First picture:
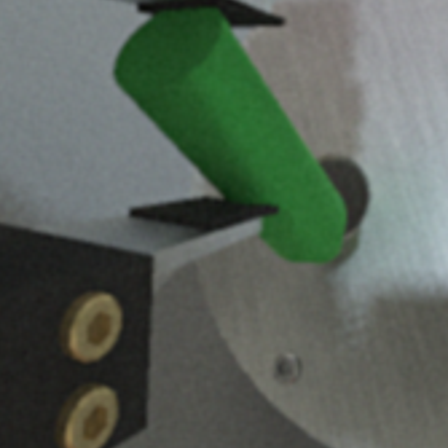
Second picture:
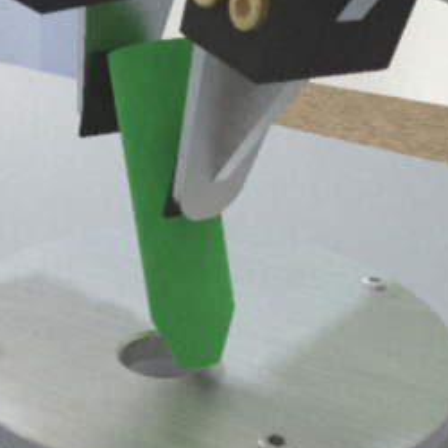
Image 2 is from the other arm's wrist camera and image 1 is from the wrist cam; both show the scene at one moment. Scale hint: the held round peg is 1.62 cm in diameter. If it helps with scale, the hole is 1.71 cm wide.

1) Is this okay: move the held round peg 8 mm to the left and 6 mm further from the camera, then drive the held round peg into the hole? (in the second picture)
Not yet. Tilt the held round peg's back end 12° to the right and 15° nearer to the camera, pivoting on its leading end. Then make that move, and slide it straight in.
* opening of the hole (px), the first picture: [328, 197]
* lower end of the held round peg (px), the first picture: [323, 244]
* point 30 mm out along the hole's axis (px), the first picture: [253, 166]
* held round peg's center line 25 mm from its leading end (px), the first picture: [272, 180]
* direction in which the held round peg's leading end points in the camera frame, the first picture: [0.38, 0.61, 0.70]
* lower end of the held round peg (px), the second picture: [200, 361]
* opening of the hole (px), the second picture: [162, 352]
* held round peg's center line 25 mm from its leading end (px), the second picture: [180, 233]
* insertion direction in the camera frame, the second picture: [-0.03, 0.91, 0.40]
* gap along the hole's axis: 2 mm
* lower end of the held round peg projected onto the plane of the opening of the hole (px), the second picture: [199, 372]
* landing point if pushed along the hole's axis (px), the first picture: [328, 245]
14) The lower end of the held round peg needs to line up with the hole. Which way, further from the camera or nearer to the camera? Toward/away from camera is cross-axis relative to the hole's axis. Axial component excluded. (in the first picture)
further
